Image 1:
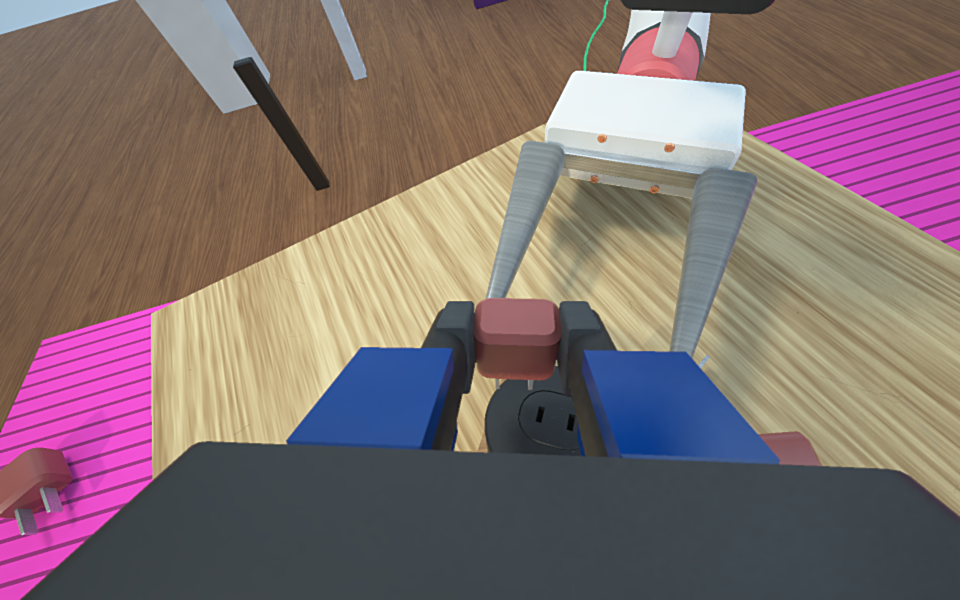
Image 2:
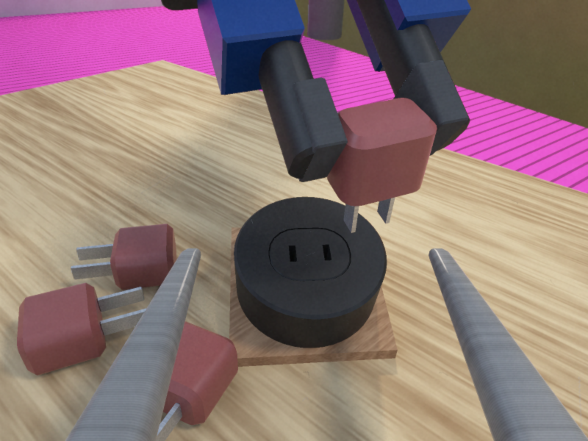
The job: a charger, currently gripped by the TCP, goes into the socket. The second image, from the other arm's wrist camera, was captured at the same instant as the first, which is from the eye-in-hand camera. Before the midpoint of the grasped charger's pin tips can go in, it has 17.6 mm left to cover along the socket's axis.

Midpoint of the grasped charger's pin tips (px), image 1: [513, 382]
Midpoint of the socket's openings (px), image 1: [555, 418]
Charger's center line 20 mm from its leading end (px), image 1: [515, 354]
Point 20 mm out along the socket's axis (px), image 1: [559, 392]
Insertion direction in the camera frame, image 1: [0.08, 0.70, 0.71]
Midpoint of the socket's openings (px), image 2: [309, 252]
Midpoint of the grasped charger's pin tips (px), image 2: [366, 222]
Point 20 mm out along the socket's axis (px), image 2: [314, 216]
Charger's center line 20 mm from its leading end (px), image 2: [373, 177]
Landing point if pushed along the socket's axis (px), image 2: [357, 253]
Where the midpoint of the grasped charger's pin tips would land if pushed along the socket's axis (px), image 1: [514, 405]

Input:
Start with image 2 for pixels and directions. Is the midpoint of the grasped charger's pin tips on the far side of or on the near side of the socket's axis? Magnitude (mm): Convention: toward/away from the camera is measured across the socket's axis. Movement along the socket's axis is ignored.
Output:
Far side, 4 mm

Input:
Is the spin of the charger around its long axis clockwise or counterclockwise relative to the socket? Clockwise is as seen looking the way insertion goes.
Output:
Counterclockwise

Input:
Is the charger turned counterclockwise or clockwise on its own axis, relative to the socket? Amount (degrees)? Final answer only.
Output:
Counterclockwise, 14.6 degrees

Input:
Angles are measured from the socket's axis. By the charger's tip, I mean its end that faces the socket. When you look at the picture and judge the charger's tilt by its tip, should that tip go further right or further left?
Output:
The tip should go further left.

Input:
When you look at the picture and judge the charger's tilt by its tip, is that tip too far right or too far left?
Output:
The tip is too far right.
